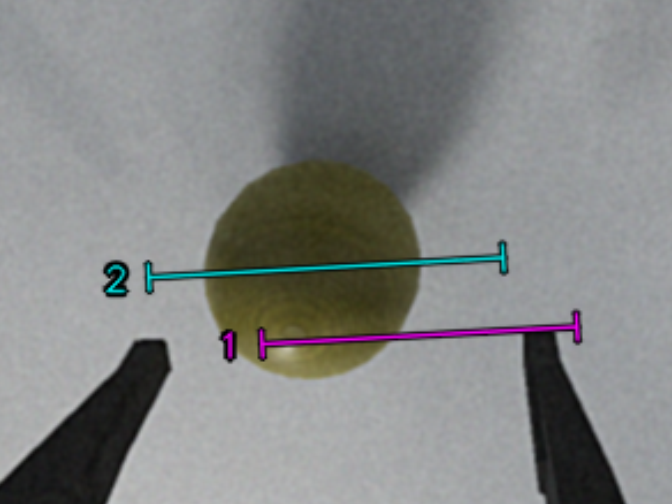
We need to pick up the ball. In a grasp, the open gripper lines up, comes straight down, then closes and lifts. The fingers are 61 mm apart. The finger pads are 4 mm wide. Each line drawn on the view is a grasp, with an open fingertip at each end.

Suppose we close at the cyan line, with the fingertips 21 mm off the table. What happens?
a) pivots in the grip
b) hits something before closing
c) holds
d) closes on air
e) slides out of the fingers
c
